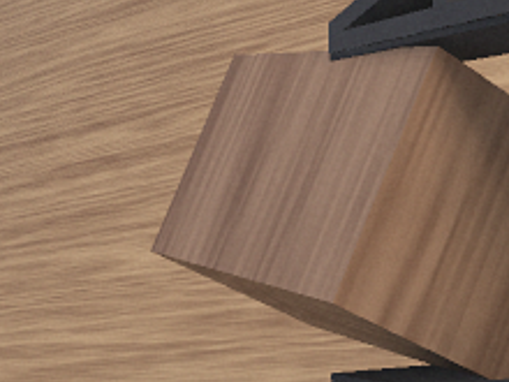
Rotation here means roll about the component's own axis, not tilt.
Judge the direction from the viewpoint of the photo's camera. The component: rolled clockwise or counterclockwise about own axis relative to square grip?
Clockwise
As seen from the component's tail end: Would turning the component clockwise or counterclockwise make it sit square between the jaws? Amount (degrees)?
23° counterclockwise
